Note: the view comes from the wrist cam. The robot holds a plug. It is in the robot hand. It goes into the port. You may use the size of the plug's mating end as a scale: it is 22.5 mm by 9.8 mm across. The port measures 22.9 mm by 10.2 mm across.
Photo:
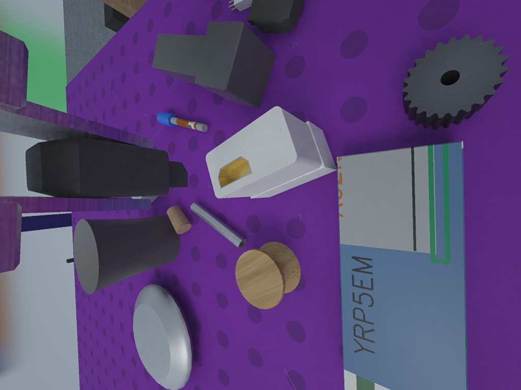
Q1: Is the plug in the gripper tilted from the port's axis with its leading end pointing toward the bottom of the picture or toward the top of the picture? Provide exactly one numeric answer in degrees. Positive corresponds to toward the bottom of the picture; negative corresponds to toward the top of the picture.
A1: 0

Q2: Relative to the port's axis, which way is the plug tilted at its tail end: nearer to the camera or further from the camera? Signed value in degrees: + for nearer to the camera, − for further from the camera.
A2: 0

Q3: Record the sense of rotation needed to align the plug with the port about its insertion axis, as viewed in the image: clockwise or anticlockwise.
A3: anticlockwise

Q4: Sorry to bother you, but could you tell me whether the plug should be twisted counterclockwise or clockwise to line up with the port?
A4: Counterclockwise

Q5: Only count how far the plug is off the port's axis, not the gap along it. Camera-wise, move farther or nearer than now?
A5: Nearer

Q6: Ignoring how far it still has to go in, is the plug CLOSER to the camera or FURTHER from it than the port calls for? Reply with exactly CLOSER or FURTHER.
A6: FURTHER

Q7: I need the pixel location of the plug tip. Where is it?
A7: (171, 175)

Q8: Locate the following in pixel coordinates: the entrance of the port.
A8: (232, 171)

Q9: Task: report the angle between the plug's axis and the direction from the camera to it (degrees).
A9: 58

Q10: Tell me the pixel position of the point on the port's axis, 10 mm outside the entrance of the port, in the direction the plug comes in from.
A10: (219, 170)

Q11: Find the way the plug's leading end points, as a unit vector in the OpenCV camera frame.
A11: [0.58, -0.04, 0.81]

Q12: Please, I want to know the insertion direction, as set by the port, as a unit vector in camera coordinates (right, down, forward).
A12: [0.58, -0.04, 0.81]

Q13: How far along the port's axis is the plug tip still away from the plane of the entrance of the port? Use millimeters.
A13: 34.9 mm

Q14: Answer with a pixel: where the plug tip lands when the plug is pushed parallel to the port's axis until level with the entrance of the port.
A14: (229, 178)
